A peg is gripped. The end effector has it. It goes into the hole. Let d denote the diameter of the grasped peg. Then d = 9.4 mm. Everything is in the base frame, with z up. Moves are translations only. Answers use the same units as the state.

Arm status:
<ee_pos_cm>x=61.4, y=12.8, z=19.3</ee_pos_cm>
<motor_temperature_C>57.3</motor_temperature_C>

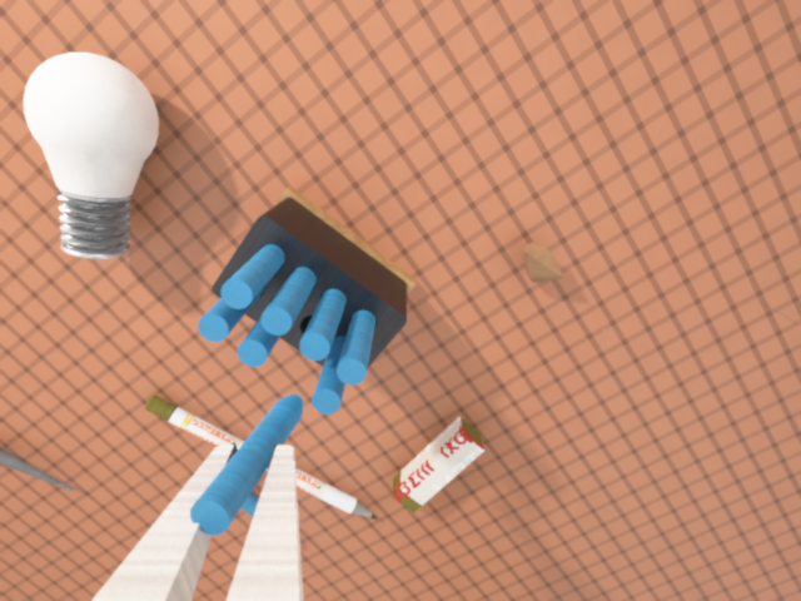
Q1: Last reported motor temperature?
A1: 57.3 C
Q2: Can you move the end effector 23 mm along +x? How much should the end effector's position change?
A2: x=2.3, y=0.0, z=0.0
